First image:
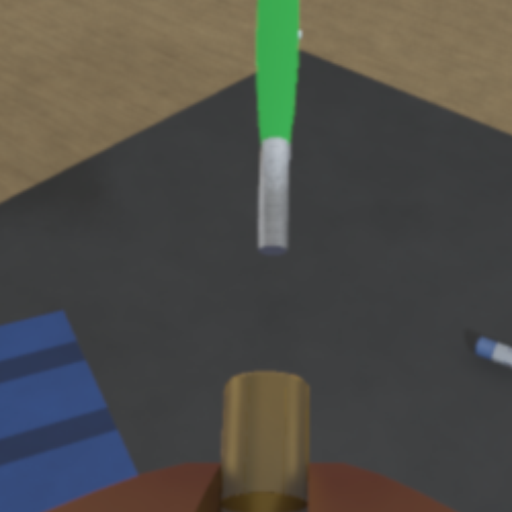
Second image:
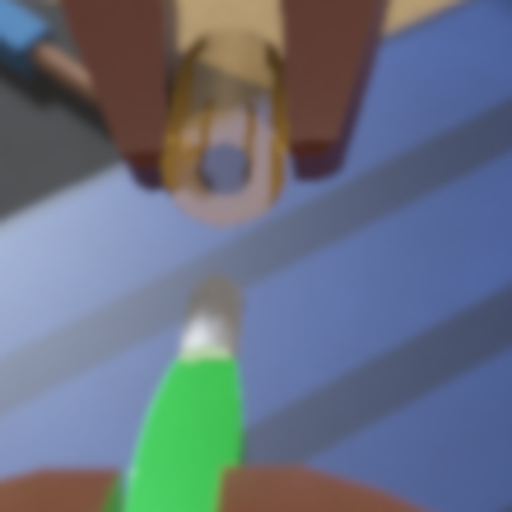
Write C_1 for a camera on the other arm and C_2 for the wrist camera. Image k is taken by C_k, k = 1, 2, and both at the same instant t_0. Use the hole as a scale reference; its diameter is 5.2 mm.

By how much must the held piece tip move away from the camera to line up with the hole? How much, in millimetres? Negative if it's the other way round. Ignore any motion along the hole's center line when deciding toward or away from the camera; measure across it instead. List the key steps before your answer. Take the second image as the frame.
The second image: tip at (216, 301), hole at (224, 169)
The first image: tip at (272, 250), hole at (267, 385)
Let g be the gap along the axis, d the offset away from the second image's camera, and s the offset to the right in the second image
s ≈ 0.4 mm
In the second image it looks 10.7 mm out along the axis: 0.36 g + 0.93 d = 10.7
In the first image it looks 19.9 mm out along the axis: 0.94 g - 0.33 d - 0.07 s = 19.9
Solving: g = 22.2 mm, d = 2.9 mm
Answer: -2.9
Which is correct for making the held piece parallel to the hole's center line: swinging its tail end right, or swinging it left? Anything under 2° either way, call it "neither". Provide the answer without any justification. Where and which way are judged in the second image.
neither
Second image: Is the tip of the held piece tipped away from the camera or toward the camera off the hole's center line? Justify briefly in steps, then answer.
If it were straight, the held piece would be seen about 24° from end-on
It's seen about 17° from end-on
Its tail end leans 24 - 17 = 7° toward the camera, so its tip points away from the camera
Answer: Away
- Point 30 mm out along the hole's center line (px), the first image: (272, 195)
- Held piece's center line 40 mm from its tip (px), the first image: (277, 25)
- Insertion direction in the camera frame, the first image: [0.00, 0.84, -0.54]
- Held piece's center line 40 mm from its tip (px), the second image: (188, 486)
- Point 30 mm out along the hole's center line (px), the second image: (211, 306)
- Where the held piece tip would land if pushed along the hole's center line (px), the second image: (225, 200)
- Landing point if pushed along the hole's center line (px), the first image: (268, 393)
